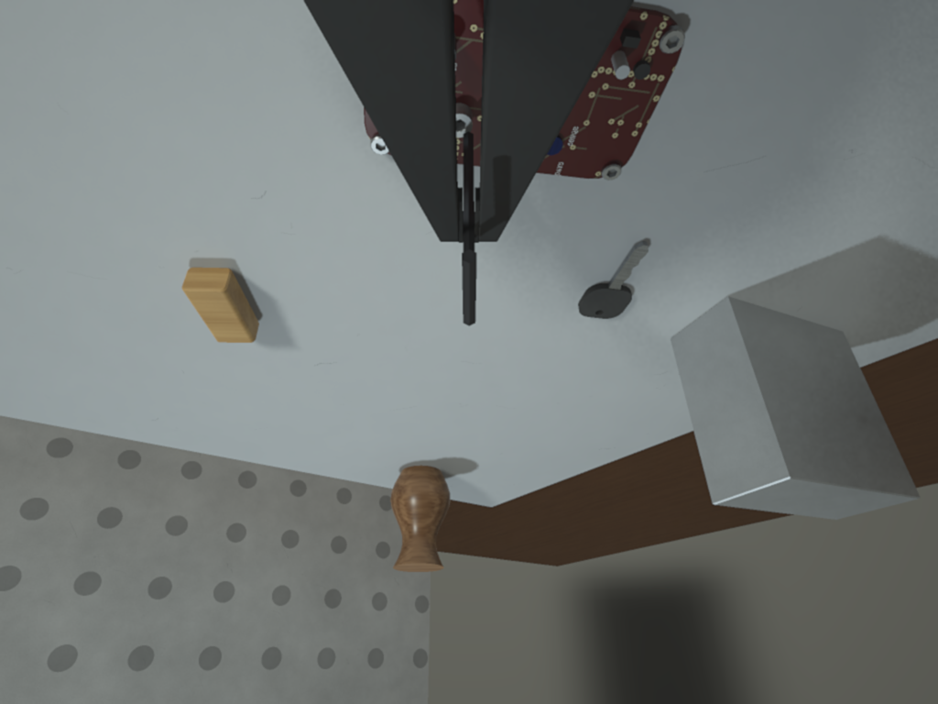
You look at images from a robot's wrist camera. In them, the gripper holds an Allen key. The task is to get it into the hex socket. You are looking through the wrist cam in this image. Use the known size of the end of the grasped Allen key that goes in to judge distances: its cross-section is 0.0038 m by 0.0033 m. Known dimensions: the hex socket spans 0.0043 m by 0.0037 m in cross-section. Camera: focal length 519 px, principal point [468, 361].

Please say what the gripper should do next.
Swing the Allen key's rear end 3.1° nearer to the camera, pivoting on its tip. Twist it 8.4° clockwise, as seen from its rear end. Move the Allen key 2.7 mm to the left and 2.5 mm nearer to the camera. Then guide it straight in.
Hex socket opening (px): [459, 125]
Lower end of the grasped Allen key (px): [468, 135]
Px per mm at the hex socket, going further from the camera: 2.9
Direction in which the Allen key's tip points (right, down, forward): [0.00, -0.88, 0.47]
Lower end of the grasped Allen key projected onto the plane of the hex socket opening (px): [468, 132]
